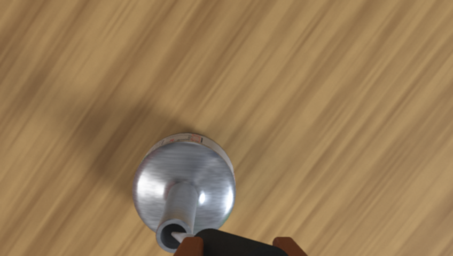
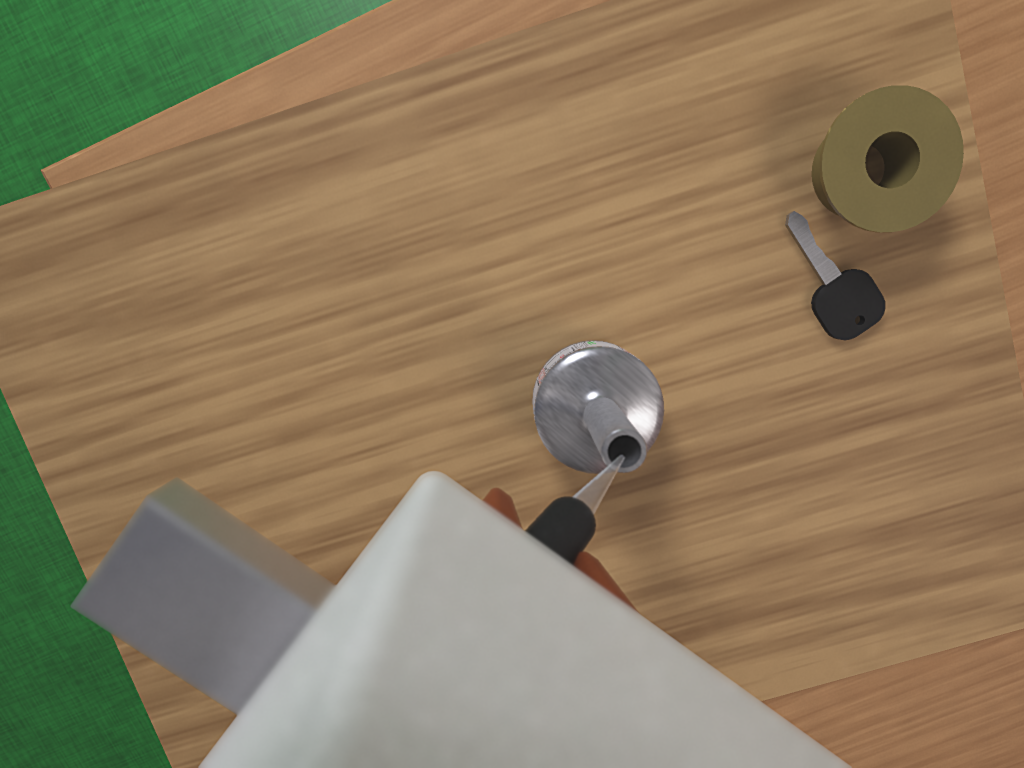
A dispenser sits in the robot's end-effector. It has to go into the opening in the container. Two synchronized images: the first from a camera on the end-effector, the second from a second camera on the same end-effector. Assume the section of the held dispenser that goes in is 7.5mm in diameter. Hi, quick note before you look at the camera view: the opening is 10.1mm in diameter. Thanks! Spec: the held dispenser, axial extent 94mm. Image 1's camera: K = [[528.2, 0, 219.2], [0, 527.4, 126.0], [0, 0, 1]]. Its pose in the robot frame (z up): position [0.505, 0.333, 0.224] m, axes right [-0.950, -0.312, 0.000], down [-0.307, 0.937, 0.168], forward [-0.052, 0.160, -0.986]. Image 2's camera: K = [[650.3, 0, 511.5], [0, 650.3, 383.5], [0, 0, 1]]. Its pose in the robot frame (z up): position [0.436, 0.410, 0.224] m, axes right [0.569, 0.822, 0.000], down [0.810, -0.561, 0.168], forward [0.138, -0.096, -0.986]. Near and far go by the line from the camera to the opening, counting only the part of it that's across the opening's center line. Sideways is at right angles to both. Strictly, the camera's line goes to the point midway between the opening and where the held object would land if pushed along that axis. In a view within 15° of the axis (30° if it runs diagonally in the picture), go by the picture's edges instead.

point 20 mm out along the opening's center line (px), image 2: (637, 471)
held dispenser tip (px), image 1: (173, 233)
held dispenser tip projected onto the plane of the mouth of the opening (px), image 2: (620, 455)
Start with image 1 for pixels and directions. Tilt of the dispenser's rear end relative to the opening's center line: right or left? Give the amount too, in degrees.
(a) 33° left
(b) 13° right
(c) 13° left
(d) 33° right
b
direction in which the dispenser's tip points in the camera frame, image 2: [0.39, -0.19, 0.90]
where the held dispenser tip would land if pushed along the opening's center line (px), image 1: (173, 232)
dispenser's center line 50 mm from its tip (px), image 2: (569, 522)
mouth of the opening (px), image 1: (173, 236)
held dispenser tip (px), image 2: (621, 457)
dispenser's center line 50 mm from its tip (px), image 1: (210, 250)
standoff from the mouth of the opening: 2 mm
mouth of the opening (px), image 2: (624, 451)
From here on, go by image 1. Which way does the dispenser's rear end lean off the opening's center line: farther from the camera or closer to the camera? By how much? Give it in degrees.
closer, 19°
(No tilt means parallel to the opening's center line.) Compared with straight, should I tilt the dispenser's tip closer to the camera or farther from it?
Closer to the camera.
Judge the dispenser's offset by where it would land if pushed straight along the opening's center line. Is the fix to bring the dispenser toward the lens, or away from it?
Away from the lens, 2 mm.
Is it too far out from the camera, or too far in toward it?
Too far in toward the camera, 2 mm.
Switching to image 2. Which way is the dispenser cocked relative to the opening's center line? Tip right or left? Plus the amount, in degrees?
right, 20°
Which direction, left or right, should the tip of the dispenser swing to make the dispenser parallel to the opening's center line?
left
